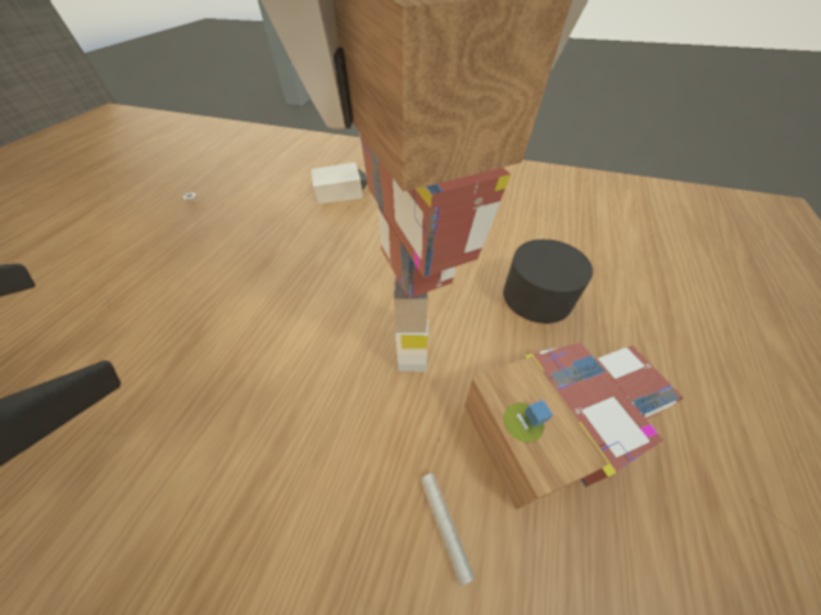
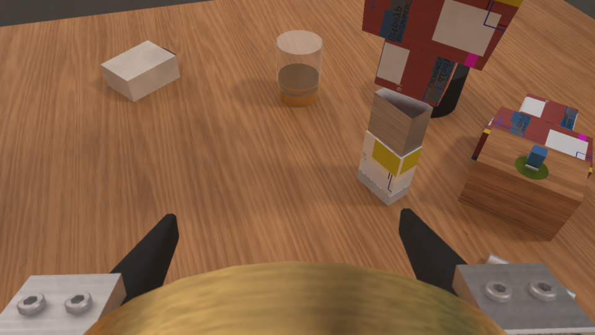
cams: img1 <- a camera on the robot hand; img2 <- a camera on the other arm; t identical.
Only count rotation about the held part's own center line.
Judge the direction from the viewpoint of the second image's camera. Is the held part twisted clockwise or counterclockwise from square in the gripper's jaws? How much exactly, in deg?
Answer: 25° counterclockwise
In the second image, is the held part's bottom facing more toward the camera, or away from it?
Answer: away
